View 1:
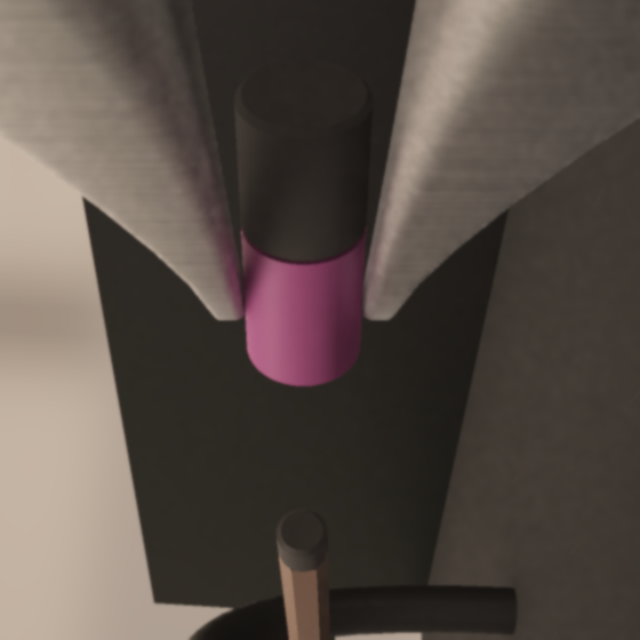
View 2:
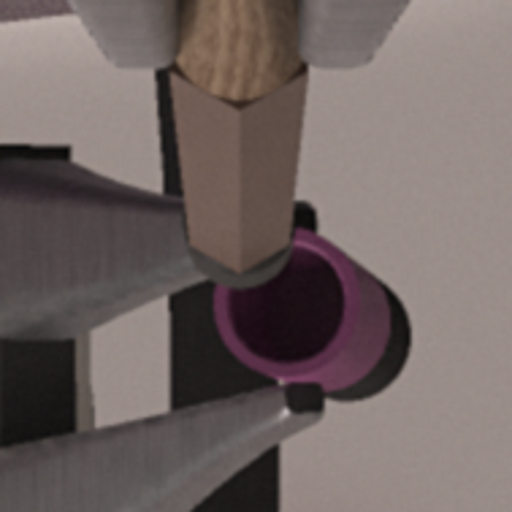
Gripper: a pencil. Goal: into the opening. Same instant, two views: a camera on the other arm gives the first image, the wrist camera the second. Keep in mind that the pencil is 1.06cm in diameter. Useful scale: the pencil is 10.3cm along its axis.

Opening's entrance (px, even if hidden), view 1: (303, 343)
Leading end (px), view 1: (301, 530)
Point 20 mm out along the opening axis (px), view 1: (303, 424)
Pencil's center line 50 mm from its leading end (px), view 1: (307, 611)
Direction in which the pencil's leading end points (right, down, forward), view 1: [-0.03, -0.56, -0.83]
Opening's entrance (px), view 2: (287, 302)
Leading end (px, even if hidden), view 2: (239, 235)
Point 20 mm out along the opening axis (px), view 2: (254, 283)
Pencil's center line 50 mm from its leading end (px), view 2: (239, 128)
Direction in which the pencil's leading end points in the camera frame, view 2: [0.01, 0.24, 0.97]
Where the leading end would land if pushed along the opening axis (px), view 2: (342, 302)
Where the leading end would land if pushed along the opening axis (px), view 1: (301, 314)

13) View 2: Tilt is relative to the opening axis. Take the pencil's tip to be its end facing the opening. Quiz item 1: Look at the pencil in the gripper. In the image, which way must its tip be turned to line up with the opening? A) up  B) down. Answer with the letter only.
A

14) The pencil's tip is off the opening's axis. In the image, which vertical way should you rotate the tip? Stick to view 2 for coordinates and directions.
Up

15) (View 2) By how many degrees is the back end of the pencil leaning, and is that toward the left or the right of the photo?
12°, toward the right.
